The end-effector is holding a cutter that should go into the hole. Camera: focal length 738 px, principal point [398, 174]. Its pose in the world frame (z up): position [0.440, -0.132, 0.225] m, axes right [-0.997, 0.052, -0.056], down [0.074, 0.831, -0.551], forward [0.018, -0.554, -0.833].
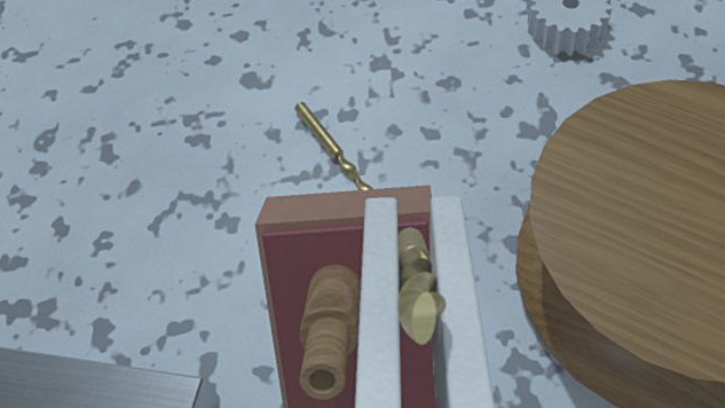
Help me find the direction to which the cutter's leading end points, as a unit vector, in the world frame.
[0.02, -0.57, -0.82]
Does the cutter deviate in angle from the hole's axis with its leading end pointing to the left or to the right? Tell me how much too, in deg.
2 degrees right
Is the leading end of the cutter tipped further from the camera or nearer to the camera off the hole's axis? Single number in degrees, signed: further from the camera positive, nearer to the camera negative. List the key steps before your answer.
If it were straight, the cutter would be seen about 25° from end-on
It's seen about 6° from end-on
Its tail end leans 25 - 6 = 19° nearer to the camera, so its leading end points further from the camera
Answer: 19
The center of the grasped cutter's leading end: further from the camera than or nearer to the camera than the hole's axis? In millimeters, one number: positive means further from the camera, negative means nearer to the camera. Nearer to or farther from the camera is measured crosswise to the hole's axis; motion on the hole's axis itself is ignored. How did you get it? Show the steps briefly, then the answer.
Leading end at [410, 240], hole at [322, 381]
Gap along the axis ≈ 8.1 mm
Pushed straight in, it lands at [409, 222]
Its miss has a component of 164.0 px nearer to the camera
Scale that way ≈ 4.42 px/mm
Offset = 164.0 / 4.42 = 37.1 mm
Answer: -37.1
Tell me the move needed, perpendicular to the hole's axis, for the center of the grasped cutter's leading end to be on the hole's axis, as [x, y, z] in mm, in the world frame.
[20.4, 20.3, -27.8]
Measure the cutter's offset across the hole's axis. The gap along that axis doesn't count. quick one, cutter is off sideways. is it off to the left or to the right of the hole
to the right
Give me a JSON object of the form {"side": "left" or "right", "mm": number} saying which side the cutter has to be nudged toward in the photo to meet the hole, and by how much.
{"side": "left", "mm": 15.0}
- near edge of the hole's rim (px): [322, 370]
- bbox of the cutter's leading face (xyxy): [399, 230, 420, 251]
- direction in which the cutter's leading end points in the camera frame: [0.00, -0.02, 1.00]
